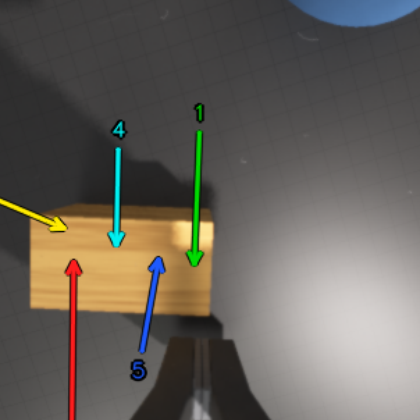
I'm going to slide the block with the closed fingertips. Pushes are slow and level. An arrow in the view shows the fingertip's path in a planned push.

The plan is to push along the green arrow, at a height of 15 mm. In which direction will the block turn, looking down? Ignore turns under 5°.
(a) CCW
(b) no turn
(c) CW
c

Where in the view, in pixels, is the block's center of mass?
(132, 251)

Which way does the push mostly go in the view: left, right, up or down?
down
